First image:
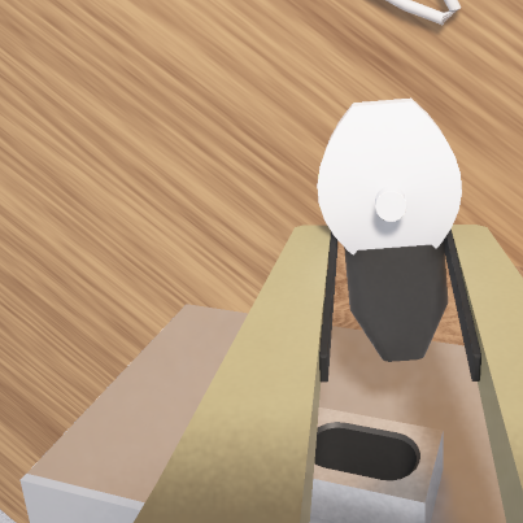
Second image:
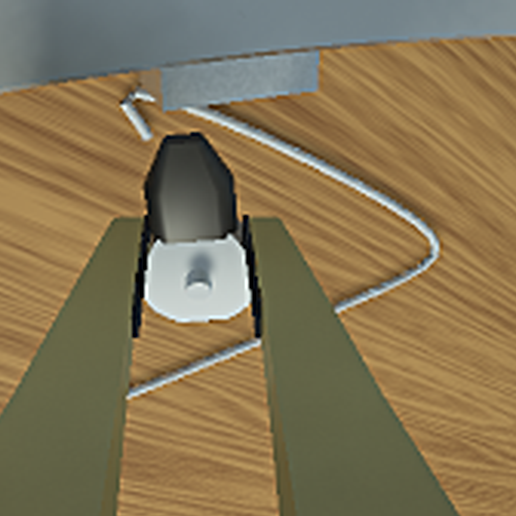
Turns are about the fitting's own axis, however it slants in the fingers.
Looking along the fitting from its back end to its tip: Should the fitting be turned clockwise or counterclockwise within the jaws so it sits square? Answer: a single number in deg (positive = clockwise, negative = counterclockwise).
-1
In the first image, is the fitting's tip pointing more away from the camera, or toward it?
away
